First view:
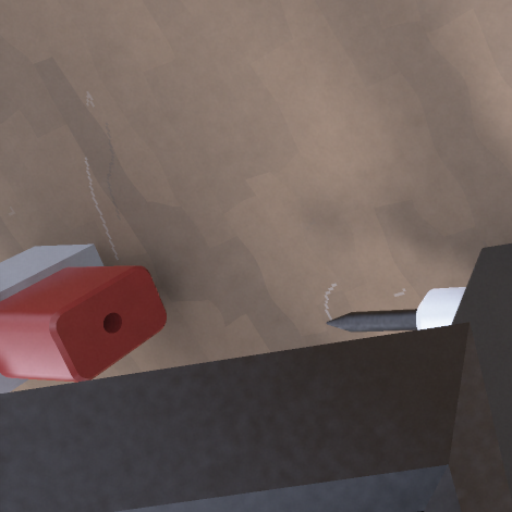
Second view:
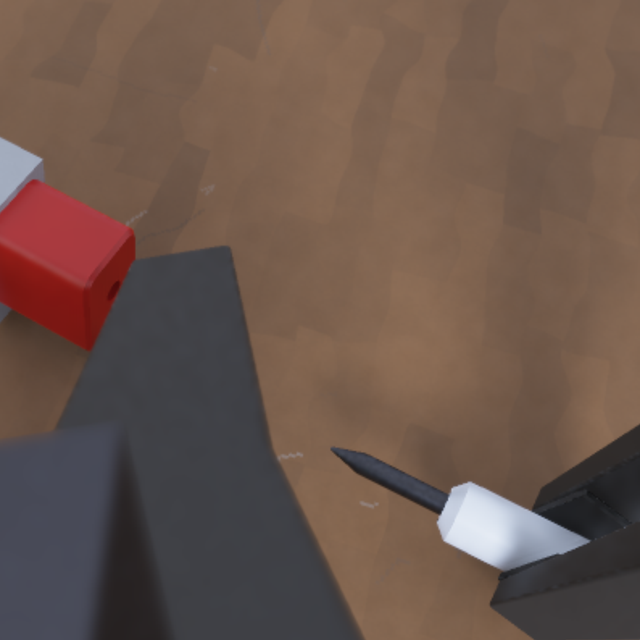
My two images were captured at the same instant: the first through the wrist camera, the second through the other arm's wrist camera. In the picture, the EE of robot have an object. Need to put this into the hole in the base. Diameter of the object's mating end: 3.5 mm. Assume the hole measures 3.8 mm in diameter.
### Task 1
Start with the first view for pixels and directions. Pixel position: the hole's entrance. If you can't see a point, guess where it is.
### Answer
(112, 322)
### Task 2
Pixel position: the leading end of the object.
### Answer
(327, 323)
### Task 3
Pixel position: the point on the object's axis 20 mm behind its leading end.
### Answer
(428, 319)
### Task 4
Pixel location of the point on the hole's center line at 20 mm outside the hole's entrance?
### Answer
(196, 324)
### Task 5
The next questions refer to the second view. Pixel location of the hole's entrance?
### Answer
(113, 291)
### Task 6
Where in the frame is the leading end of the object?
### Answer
(330, 448)
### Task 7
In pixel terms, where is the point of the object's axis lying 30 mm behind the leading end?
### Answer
(510, 538)
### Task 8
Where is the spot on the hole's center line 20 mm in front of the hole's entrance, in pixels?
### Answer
(219, 347)
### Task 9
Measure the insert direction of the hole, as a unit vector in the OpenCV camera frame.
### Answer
[-0.86, -0.44, 0.25]
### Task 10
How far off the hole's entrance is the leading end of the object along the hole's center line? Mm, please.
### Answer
42.5 mm
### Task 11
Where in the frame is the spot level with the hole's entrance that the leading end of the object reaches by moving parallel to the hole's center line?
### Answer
(104, 323)
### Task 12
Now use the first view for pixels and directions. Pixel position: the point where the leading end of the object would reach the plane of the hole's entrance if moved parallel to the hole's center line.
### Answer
(144, 320)
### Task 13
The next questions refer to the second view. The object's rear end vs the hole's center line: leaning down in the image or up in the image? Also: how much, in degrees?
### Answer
Up, 2.2 degrees
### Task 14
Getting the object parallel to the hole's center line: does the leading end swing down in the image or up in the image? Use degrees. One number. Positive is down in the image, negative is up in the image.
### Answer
-2.2
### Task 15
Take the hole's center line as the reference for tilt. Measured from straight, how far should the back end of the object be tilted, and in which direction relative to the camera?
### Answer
1.8°, toward the camera
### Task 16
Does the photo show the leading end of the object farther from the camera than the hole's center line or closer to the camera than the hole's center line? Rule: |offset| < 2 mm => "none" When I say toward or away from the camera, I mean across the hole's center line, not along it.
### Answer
Farther
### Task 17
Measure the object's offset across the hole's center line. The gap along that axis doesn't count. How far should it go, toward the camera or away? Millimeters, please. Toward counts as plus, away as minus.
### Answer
+3.8 mm
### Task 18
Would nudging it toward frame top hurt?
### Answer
No
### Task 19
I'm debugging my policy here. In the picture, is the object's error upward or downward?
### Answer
Downward
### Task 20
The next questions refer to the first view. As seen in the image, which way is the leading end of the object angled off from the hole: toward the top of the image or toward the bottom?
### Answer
bottom
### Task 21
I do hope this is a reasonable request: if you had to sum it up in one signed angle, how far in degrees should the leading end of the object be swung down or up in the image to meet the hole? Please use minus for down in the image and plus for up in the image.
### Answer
+2.6°
